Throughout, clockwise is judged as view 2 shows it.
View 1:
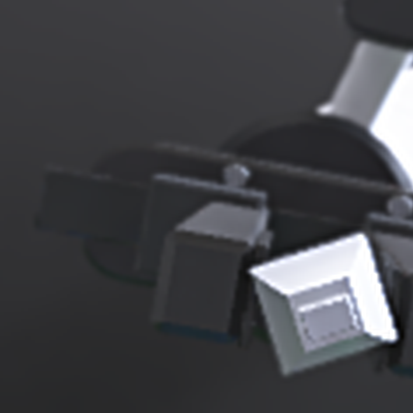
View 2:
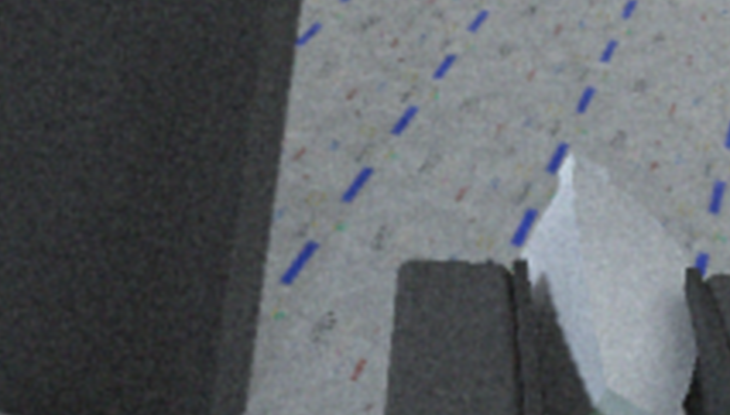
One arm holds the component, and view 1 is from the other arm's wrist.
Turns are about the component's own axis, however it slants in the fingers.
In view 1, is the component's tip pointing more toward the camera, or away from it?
toward
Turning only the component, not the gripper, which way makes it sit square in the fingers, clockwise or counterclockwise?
counterclockwise
